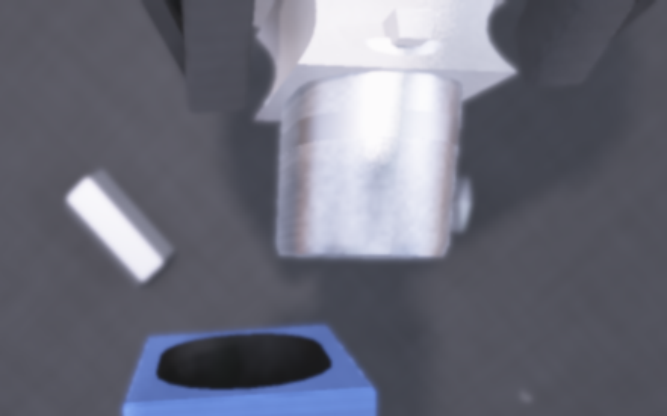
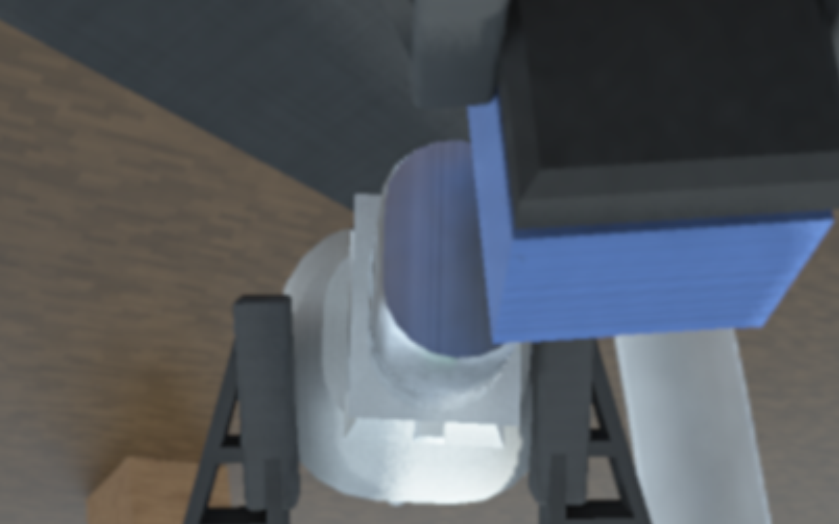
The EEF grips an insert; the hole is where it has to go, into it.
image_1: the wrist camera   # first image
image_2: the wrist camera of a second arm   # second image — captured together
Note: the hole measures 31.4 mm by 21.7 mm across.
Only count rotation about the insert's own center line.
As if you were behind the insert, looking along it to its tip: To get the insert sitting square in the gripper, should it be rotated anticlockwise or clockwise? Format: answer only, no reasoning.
clockwise
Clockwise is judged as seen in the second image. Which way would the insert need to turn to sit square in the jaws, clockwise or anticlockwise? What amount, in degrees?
2.5 degrees anticlockwise
